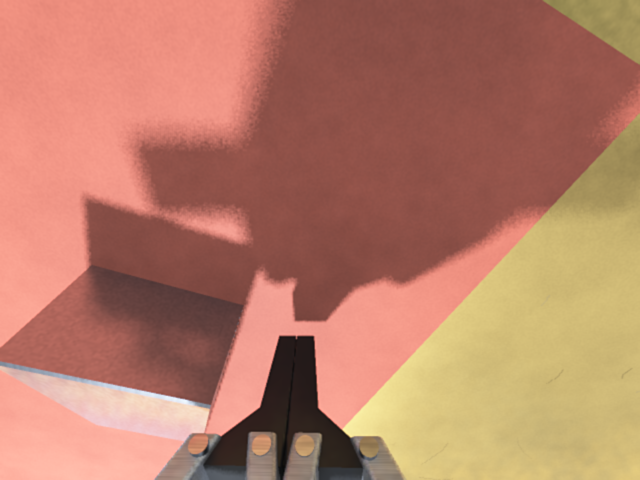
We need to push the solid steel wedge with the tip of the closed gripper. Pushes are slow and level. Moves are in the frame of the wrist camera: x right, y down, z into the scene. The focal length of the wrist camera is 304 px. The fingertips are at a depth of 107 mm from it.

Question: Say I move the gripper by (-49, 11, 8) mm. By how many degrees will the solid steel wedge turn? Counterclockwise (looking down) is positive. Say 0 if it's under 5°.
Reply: 26
